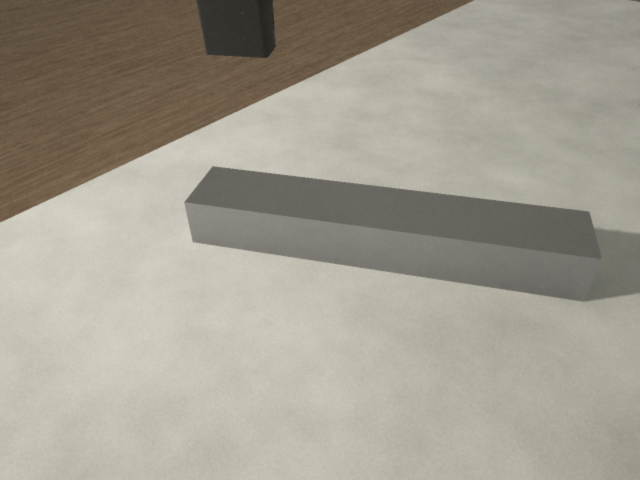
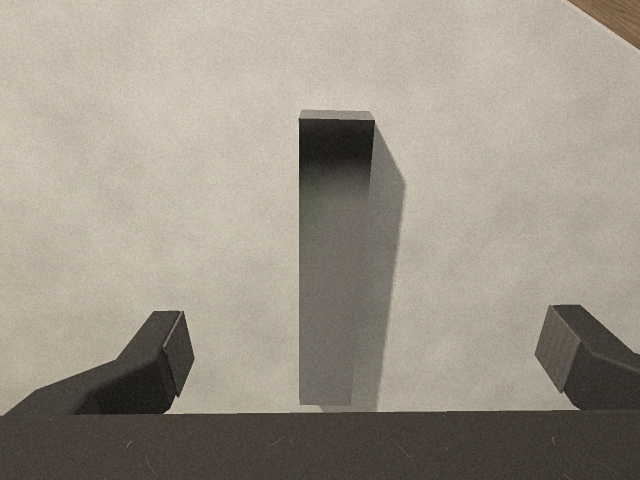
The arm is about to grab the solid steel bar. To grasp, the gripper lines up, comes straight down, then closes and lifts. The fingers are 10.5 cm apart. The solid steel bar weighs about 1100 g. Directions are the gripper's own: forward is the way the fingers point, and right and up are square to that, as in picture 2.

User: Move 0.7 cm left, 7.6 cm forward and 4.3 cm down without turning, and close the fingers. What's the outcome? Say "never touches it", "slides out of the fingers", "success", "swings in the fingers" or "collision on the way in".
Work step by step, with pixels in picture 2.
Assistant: Open fingertips: (236, 301) and (437, 298)
Their height above the table: 3.2 cm
Way in: clear.
Between the pads: nothing. They close 0.8 cm short of it.
Answer: never touches it

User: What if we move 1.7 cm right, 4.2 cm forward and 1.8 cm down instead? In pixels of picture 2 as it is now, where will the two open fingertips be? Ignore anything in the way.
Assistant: (269, 300) and (523, 296)
